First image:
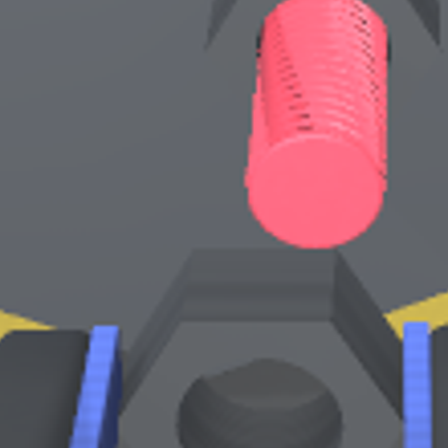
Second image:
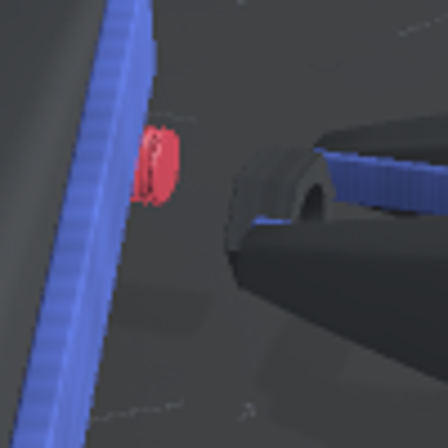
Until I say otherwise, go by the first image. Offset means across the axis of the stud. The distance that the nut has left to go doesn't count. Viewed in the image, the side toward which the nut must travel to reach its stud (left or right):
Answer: Right
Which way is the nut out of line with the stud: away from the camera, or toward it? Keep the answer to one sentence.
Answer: It is out of line away from the camera.
